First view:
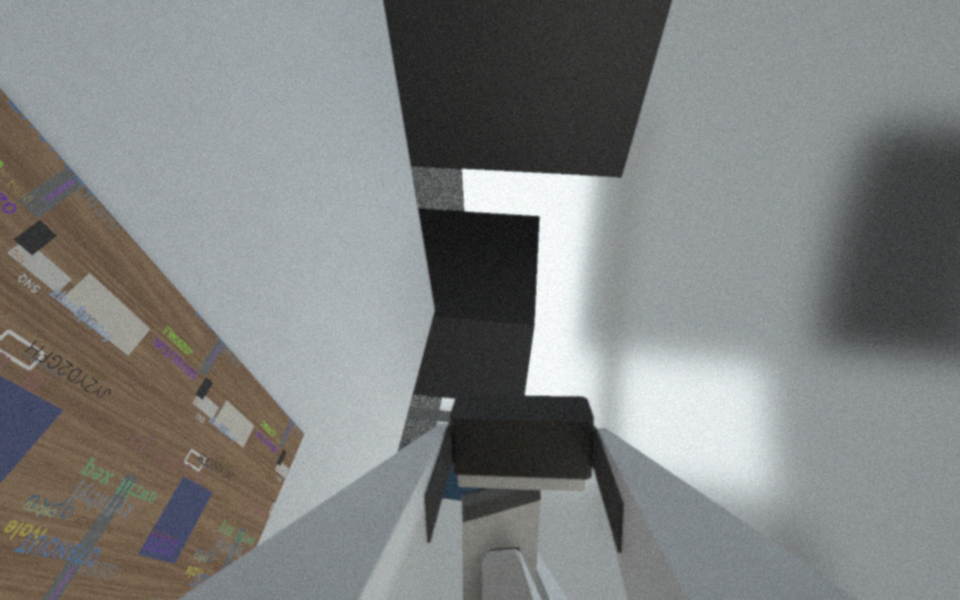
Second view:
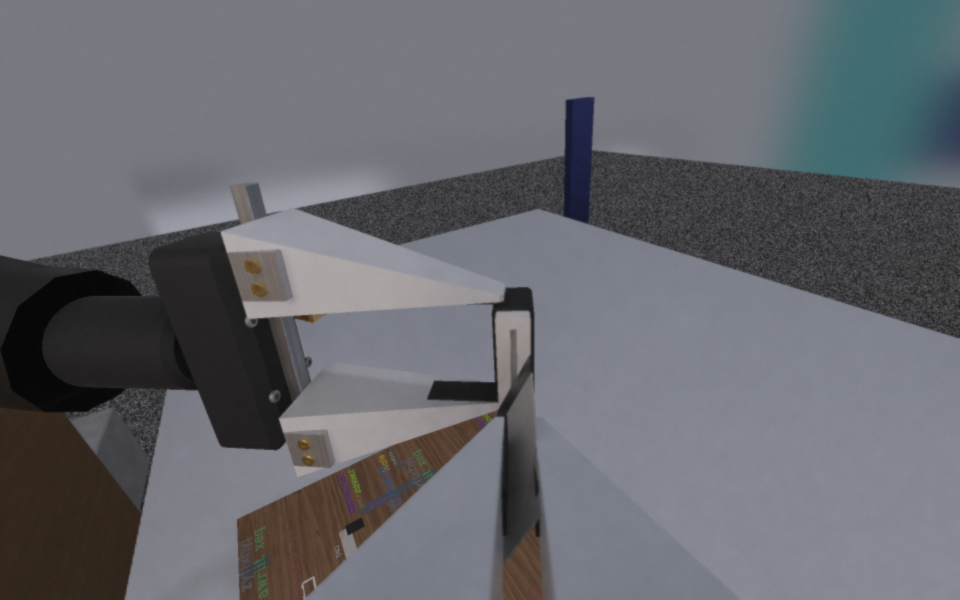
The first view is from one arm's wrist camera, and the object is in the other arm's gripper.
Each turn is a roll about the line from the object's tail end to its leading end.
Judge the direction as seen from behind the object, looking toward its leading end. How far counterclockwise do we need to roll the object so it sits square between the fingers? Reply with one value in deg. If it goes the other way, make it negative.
+26.0

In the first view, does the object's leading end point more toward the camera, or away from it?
toward
